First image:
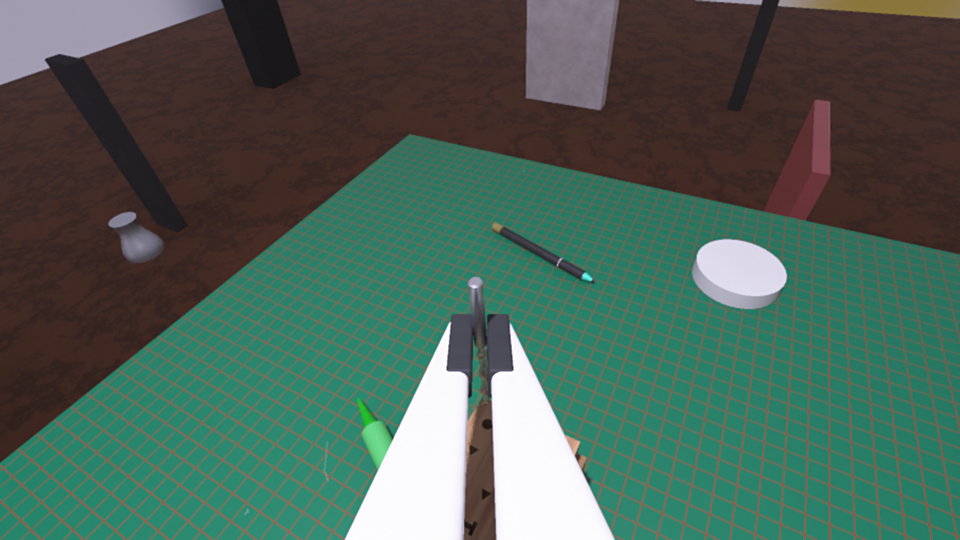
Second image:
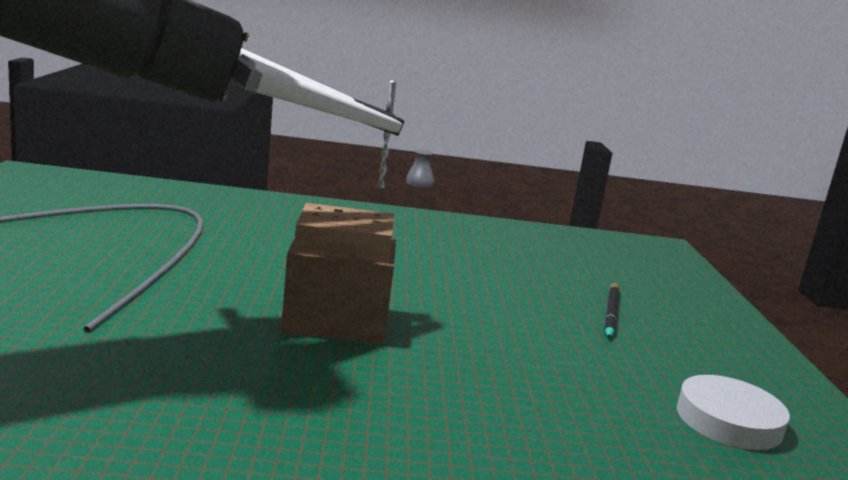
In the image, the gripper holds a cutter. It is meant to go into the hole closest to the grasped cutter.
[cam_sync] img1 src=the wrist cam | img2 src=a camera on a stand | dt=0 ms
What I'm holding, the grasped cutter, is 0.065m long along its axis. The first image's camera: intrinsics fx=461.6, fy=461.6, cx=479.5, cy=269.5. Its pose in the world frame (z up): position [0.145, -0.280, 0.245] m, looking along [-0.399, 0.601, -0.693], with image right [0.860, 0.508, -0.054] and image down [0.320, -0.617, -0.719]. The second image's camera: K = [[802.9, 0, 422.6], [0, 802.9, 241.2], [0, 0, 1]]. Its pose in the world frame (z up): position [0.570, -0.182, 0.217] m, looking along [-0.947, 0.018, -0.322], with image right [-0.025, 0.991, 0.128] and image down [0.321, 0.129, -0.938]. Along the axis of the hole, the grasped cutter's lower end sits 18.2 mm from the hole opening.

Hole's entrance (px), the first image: (487, 424)
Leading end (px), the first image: (485, 401)
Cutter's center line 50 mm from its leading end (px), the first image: (478, 316)
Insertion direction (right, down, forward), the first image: [0.05, 0.72, 0.69]
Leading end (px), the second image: (380, 187)
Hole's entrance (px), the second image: (377, 215)
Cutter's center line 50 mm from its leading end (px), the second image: (390, 106)
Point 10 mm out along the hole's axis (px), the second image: (379, 200)
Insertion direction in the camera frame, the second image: [-0.13, 0.94, 0.32]
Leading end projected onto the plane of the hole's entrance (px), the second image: (377, 215)
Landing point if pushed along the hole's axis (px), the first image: (487, 424)
